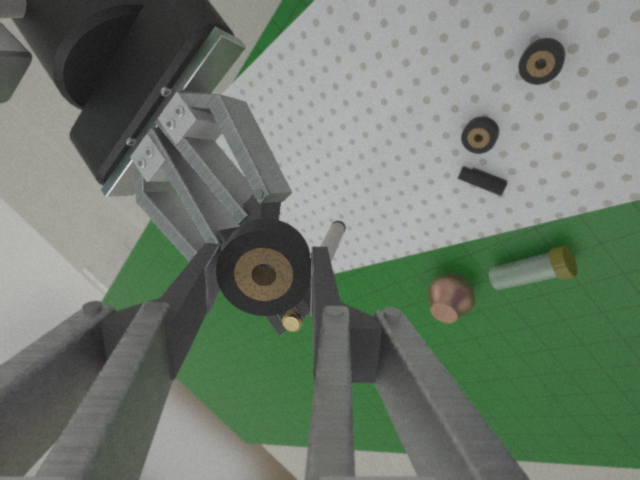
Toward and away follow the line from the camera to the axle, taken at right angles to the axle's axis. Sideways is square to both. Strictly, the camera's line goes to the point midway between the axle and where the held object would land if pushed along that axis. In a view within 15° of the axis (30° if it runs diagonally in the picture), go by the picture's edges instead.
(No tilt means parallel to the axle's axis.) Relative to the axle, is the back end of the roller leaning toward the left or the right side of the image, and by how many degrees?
Toward the right side, 11 degrees

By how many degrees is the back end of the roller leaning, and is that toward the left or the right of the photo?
11°, toward the right.

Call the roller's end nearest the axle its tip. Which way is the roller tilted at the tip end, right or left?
Left

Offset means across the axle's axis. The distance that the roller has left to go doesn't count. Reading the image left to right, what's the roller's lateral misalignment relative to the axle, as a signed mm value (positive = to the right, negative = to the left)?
-23.0 mm

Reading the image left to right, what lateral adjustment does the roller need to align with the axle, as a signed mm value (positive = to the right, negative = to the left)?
+23.0 mm

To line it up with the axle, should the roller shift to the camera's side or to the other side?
the other side
